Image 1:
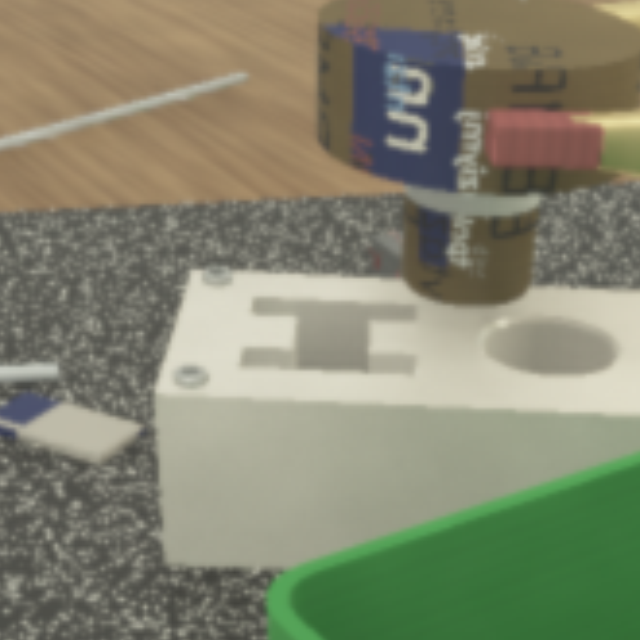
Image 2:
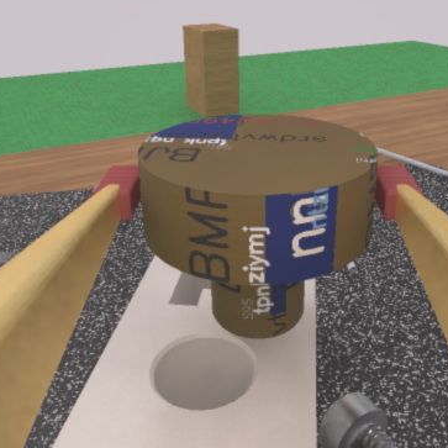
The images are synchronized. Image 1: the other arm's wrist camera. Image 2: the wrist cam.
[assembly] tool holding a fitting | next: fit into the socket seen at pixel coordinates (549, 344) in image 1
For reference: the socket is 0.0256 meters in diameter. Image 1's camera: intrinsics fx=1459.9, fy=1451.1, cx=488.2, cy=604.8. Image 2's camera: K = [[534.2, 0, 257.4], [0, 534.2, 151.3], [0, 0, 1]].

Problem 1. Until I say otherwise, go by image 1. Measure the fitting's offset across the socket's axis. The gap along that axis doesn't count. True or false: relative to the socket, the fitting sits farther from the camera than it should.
True

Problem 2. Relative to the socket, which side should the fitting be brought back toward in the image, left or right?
Right
